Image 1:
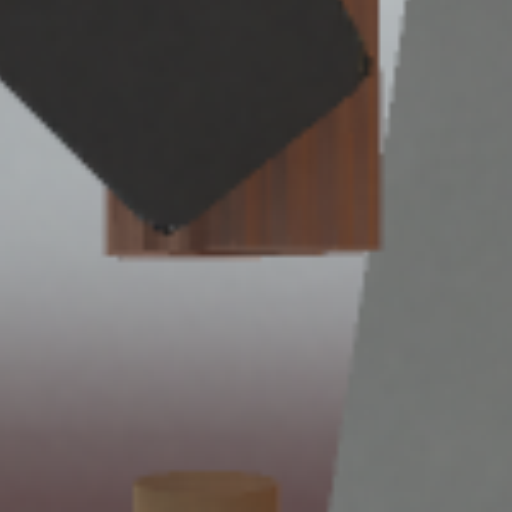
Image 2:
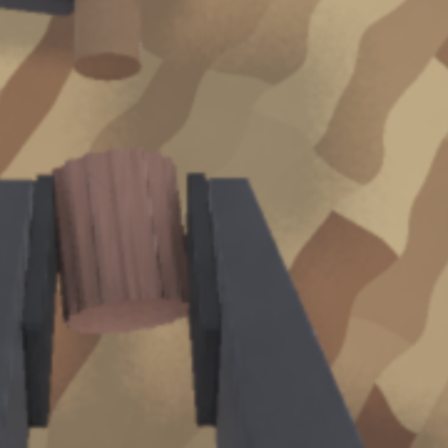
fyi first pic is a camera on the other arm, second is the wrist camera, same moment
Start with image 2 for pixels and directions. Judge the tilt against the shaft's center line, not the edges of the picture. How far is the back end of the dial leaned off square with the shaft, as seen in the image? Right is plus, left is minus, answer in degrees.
6.5°

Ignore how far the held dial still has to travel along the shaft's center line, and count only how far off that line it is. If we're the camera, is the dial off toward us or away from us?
away from us
